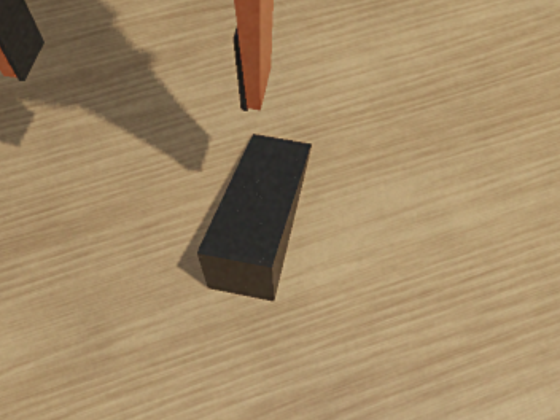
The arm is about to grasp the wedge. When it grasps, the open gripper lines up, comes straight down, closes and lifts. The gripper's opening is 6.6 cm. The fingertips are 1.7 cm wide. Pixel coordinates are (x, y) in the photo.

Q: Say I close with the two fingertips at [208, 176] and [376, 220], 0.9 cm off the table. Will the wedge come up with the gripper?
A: Yes
